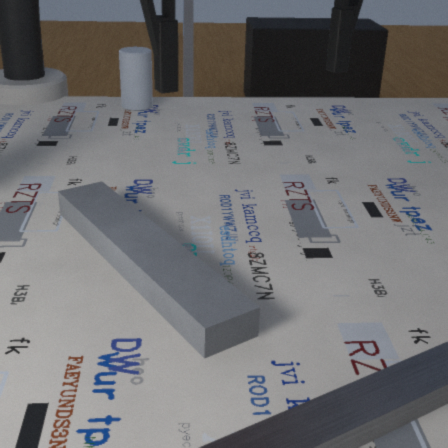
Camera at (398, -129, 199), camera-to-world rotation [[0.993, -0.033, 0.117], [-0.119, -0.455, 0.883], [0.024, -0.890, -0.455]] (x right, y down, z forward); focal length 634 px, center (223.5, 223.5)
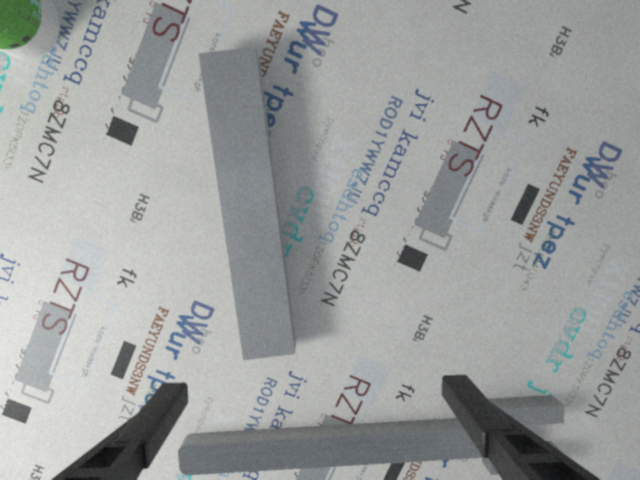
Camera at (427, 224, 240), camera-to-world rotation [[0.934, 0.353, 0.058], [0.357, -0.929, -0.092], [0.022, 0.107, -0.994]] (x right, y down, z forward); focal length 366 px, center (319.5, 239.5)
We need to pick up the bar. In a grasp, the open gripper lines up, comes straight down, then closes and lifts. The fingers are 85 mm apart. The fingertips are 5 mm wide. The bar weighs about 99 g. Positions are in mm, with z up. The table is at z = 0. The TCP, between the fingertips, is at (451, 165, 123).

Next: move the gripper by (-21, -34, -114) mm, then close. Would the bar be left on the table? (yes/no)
no
